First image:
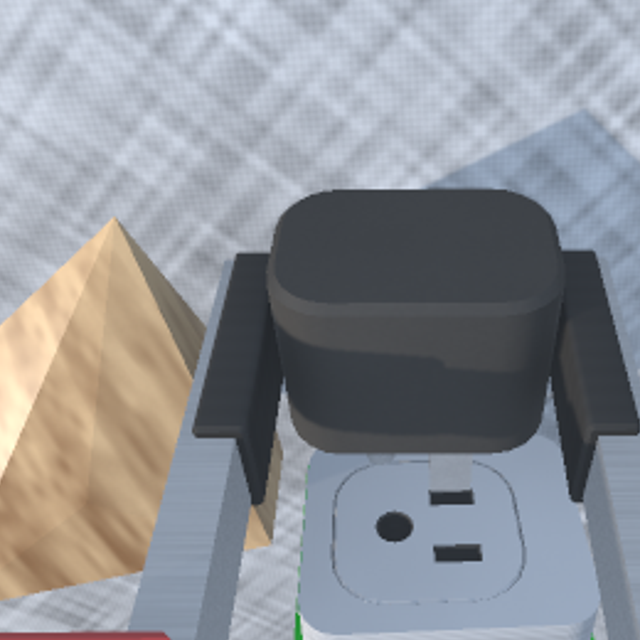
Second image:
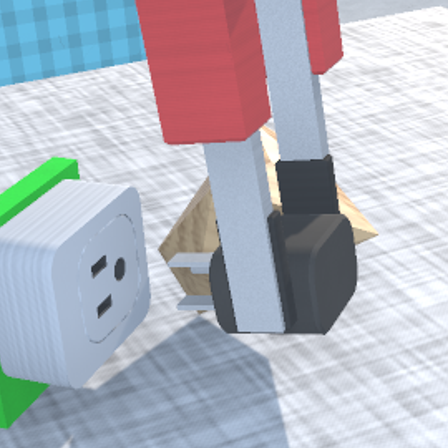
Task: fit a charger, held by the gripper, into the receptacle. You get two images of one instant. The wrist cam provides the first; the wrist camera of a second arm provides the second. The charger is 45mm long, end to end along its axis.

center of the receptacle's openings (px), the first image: (426,525)
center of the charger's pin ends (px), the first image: (417,454)
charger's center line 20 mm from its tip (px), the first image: (416,373)
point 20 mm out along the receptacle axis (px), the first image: (428,447)
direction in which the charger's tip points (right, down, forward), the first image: [0.00, 0.73, 0.68]
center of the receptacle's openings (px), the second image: (110,278)
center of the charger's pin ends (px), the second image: (183,274)
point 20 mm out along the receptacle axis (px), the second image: (174,287)
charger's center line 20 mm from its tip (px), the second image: (250,273)
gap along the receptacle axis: 22.3 mm
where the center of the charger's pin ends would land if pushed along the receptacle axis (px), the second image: (112,263)
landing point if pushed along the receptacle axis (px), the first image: (415,541)
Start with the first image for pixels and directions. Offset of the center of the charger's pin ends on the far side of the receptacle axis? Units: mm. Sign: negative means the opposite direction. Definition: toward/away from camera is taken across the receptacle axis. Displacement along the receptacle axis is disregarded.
-3.7
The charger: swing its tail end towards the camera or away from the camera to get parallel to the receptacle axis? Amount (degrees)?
8° away
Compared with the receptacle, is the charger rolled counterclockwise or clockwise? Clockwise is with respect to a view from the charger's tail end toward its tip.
clockwise
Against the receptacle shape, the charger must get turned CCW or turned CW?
CCW
